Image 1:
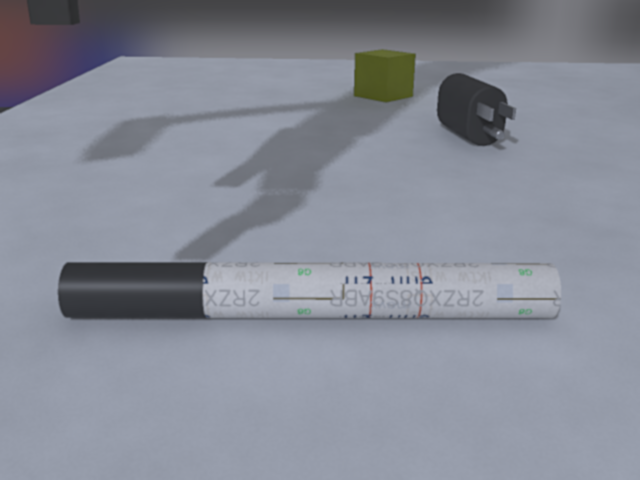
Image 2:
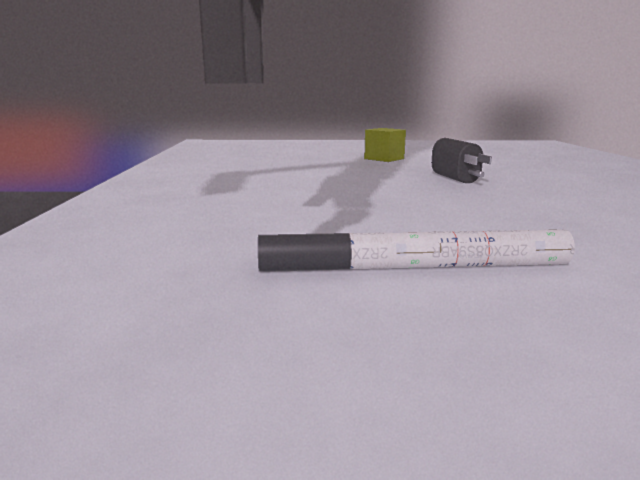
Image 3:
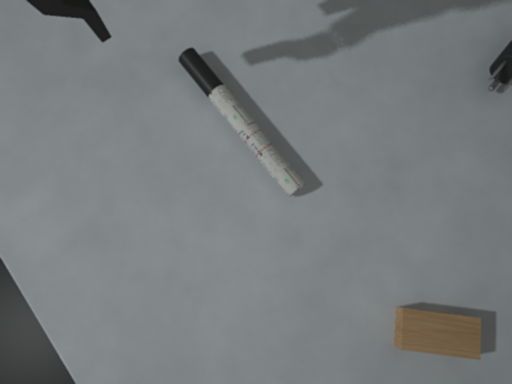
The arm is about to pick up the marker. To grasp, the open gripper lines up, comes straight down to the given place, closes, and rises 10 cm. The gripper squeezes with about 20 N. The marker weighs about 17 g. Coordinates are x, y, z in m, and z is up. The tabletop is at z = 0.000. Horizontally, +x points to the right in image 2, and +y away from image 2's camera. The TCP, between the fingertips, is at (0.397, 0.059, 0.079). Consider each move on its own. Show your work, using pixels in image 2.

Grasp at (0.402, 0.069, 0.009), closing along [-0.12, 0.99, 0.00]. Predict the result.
Open fingertips: (261, 230) and (262, 282)
Their height above the table: 0.009 m
Way in: clear.
The fingers overlap it by 0.008 m from their tips.
Width at the pads: 0.015 m
Once gripped, the pads press on it about 5° from head-on.
Weight: about 17 g
Center of mass: (414, 249), 0.067 m horizontally from the middle of where it's gripped
The pads can hold that.
Answer: It's held firmly, and lifts cleanly.

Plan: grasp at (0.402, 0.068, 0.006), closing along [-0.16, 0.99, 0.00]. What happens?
Open fingertips: (258, 235) and (266, 289)
Their height above the table: 0.006 m
Way in: clear.
The fingers overlap it by 0.010 m from their tips.
Width at the pads: 0.015 m
Once gripped, the pads press on it head-on.
Weight: about 17 g
Center of mass: (414, 249), 0.067 m horizontally from the middle of where it's gripped
The pads can hold that.
Answer: It's held firmly, and lifts cleanly.

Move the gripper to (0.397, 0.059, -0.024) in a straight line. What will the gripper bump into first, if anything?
Path of the gripper's tip: (240, 83) to (250, 330)
Height above the table: 0.079 m to -0.024 m
After 0.079 m, a finger hits the table at (243, 249).
Answer: The table

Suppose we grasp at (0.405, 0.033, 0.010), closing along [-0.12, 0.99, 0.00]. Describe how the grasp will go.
Open fingertips: (257, 250) and (257, 324)
Their height above the table: 0.010 m
Way in: a finger hits the marker at (257, 236).
Answer: A finger hits the marker on the way in.

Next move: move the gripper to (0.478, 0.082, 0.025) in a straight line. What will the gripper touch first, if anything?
Path of the gripper's tip: (240, 83) to (431, 210)
Height above the table: 0.079 m to 0.025 m
Nothing is in the way.
Answer: Nothing

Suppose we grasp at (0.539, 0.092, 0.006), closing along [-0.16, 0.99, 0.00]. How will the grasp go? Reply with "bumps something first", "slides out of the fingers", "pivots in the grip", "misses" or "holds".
Open fingertips: (512, 224) and (598, 268)
Their height above the table: 0.006 m
Way in: clear.
The fingers overlap it by 0.010 m from their tips.
Width at the pads: 0.015 m
Once gripped, the pads press on it head-on.
Weight: about 17 g
Center of mass: (414, 249), 0.069 m horizontally from the middle of where it's gripped
The pads can hold that.
Answer: holds
